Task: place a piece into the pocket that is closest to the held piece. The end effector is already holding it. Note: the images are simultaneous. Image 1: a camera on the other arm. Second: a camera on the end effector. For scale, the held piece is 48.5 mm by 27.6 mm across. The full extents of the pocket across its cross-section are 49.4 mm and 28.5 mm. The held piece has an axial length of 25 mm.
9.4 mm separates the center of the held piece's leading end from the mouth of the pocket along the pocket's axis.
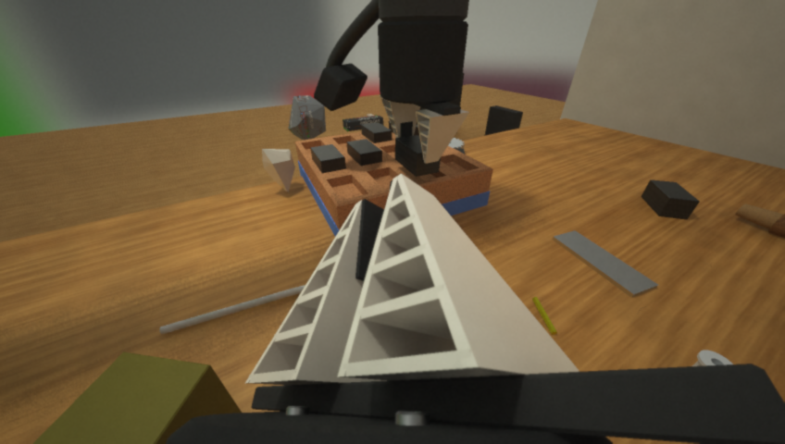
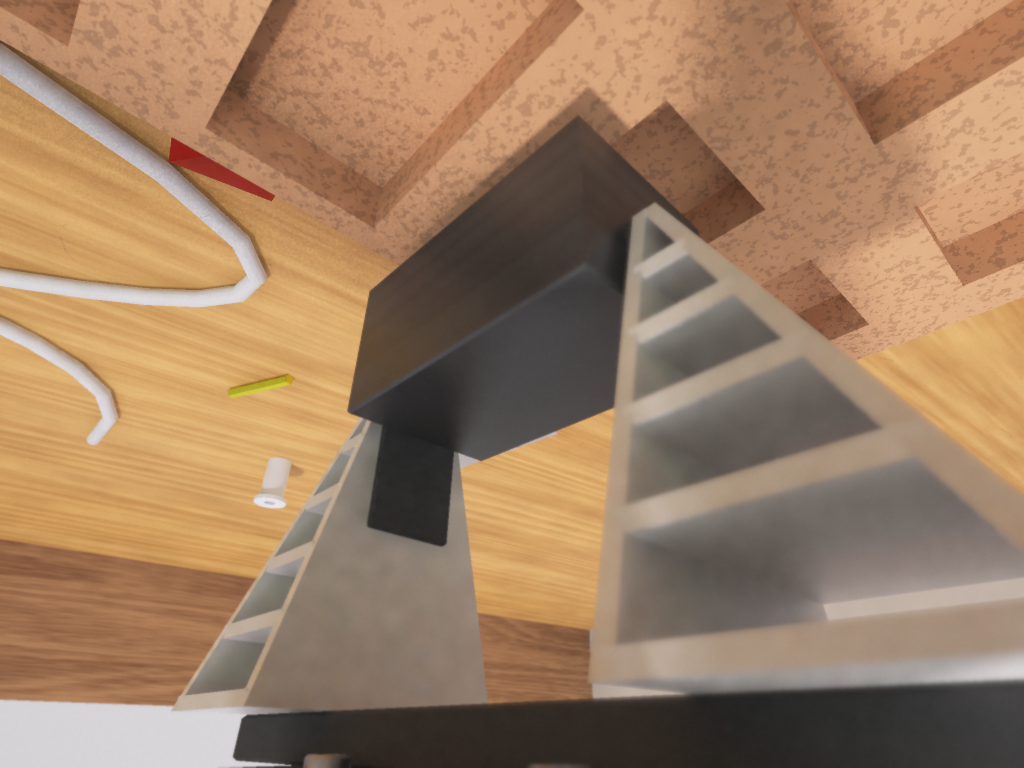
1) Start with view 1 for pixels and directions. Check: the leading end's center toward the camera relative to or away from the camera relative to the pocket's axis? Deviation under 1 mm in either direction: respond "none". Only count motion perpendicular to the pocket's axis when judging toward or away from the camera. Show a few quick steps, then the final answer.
View 1: leading end at x=415, y=165, pocket at x=423, y=169
View 2: leading end at x=521, y=260, pocket at x=597, y=244
Let g be the gap along the axis, d the offset away from view 1's camera, and s the offset to the right in view 1
s ≈ -8.8 mm
In view 1 it looks 3.9 mm out along the axis: 0.92 g + 0.4 d + 0.01 s = 3.9
In view 2 it looks -12.5 mm across the axis (right is positive): 1.0 d + 0.09 s = -12.5
Solving: g = 9.4 mm, d = -11.7 mm
Final answer: Toward

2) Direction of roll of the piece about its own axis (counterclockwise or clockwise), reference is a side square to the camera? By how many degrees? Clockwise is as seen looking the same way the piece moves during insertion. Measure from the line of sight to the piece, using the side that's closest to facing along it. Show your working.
Across its leading end, its midline runs from x=404, y=167 to x=426, y=163
Square to the camera, that would run from x=403, y=165 to x=428, y=166
So it's rolled about 31° counterclockwise
Final answer: Counterclockwise, 31 degrees

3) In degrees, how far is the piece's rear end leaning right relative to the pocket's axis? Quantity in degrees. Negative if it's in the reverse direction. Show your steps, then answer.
Leading end at x=415, y=165
20 mm back along its center line: x=417, y=147
If it were straight, that would be at x=416, y=147
The difference has a component of 0.5 px right
At about 0.96 px/mm, that's 0.5 / 0.96 = 0.5 mm
Its rear end leans asin(0.5 / 20) = 1° that way, so its leading end points left
Final answer: 1

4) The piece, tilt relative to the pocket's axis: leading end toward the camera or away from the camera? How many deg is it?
Away, 1 degree
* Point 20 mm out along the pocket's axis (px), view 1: x=424, y=152
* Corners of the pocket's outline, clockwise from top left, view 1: x=402, y=164, x=422, y=160, x=446, y=175, x=424, y=180
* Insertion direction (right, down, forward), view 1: [0.00, 0.83, 0.56]
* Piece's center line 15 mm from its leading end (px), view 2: x=520, y=336
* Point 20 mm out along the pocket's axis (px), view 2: x=604, y=333
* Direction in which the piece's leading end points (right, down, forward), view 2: [0.02, -0.86, 0.50]
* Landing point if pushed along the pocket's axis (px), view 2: x=522, y=220
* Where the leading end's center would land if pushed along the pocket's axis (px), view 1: x=415, y=173
